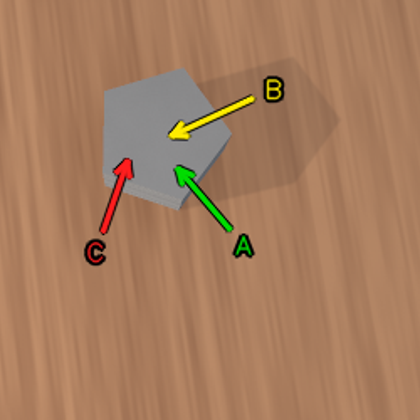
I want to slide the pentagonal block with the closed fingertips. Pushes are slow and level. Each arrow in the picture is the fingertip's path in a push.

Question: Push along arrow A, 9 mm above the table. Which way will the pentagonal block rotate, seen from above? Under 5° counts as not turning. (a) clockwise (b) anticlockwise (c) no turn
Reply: c
